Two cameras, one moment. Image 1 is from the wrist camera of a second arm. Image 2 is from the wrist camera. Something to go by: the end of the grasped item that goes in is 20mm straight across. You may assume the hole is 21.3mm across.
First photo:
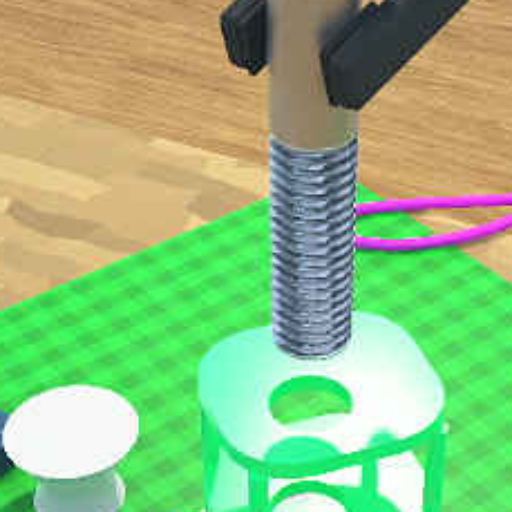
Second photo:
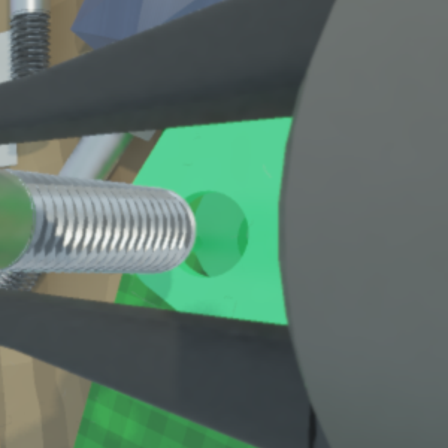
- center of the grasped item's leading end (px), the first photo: (311, 336)
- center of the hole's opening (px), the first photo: (310, 403)
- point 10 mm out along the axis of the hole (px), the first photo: (310, 372)
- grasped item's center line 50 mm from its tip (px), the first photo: (313, 160)
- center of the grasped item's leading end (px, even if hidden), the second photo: (158, 231)
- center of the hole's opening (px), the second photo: (205, 234)
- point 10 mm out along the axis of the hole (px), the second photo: (184, 232)
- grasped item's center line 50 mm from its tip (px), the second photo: (20, 221)
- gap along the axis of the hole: 21.5 mm
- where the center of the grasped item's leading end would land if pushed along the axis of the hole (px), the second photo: (205, 234)
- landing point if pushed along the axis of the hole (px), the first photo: (310, 403)
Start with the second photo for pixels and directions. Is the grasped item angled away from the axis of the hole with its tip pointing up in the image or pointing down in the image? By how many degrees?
0°
